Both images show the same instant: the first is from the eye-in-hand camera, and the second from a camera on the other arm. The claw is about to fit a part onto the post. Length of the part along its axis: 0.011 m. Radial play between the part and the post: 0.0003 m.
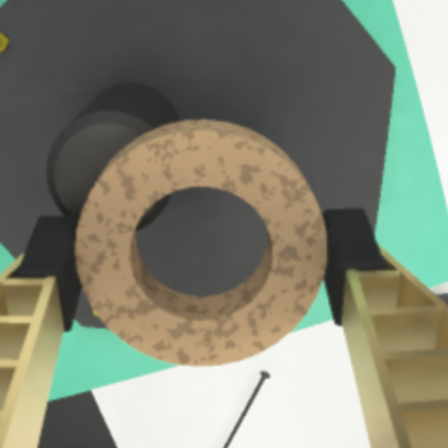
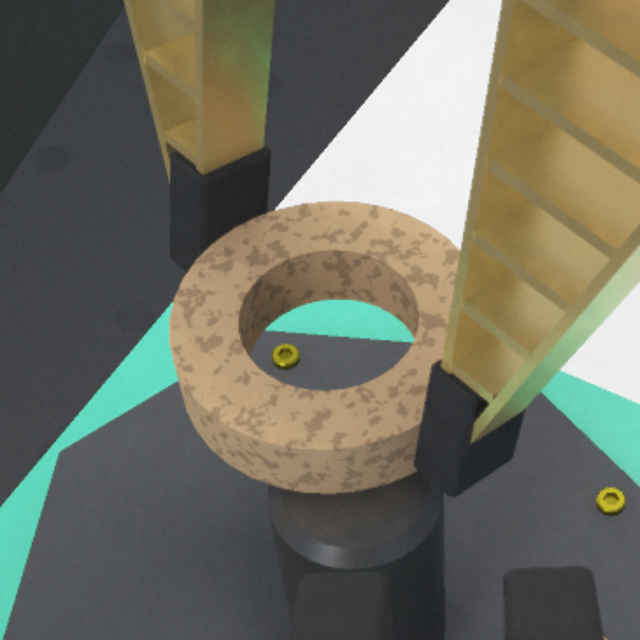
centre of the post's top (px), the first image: (108, 177)
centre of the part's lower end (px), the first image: (201, 235)
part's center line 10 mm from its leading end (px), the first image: (201, 254)
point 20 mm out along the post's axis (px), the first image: (91, 209)
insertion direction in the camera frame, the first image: [0.01, -0.25, 0.97]
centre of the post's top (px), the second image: (354, 484)
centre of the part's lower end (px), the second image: (334, 366)
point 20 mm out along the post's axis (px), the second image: (346, 396)
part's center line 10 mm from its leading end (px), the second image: (329, 321)
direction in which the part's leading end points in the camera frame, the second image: [0.01, 0.54, 0.84]
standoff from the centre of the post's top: 0.3 mm
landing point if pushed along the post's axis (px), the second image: (334, 367)
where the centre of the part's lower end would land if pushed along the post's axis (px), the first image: (201, 235)

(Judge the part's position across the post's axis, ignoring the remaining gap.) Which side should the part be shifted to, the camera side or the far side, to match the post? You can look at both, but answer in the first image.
The camera side, 6.7 mm.

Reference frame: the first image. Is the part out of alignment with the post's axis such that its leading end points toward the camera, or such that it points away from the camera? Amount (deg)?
0.3° away
